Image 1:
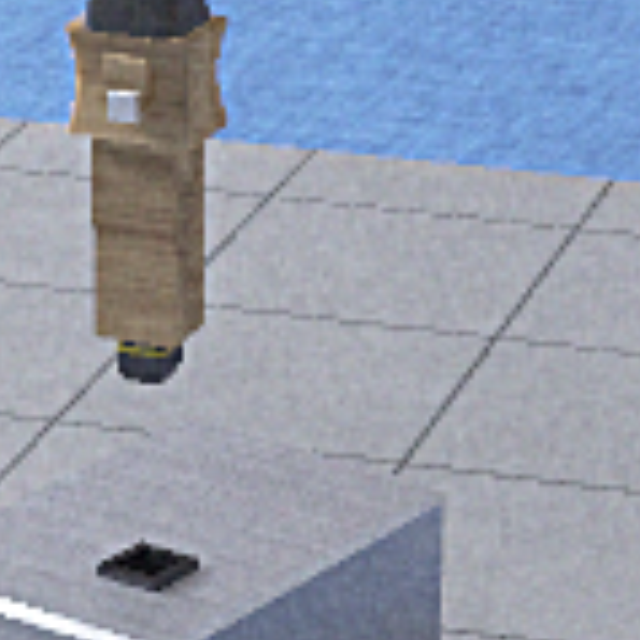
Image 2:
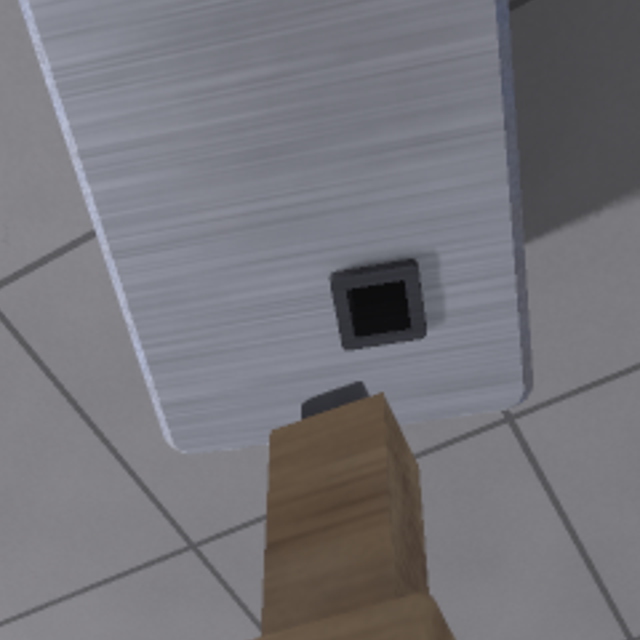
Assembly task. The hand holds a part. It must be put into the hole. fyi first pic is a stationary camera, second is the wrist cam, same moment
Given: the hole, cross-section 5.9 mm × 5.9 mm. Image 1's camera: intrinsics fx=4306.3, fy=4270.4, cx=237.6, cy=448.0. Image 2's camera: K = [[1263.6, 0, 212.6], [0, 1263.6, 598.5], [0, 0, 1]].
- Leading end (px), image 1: (149,376)
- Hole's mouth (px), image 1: (148,562)
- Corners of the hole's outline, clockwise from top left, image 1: (112,564), (143,548), (183,560), (153,576)
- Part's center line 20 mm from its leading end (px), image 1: (148,215)
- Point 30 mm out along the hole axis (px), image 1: (146,324)
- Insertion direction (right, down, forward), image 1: [0.00, 0.92, 0.38]
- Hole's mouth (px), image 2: (379,309)
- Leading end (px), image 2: (344,406)
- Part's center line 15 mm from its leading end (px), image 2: (346,522)
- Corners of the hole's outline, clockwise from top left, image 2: (345,289), (404,279), (411,328), (354,338)
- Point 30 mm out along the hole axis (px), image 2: (389,507)
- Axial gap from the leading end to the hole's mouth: 21.3 mm
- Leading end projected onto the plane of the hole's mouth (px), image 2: (342,275)
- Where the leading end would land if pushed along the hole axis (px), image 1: (151,543)

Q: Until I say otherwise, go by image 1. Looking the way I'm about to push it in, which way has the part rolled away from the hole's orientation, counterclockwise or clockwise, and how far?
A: Counterclockwise, 13.0°.

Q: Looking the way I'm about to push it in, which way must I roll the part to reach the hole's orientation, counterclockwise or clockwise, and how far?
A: Clockwise, 13.0°.

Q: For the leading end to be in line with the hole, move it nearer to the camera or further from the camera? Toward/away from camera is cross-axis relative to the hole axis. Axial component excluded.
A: Nearer

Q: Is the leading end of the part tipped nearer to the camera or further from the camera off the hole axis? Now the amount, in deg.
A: 0.0 deg

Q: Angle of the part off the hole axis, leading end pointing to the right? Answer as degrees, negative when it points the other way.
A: 0.0
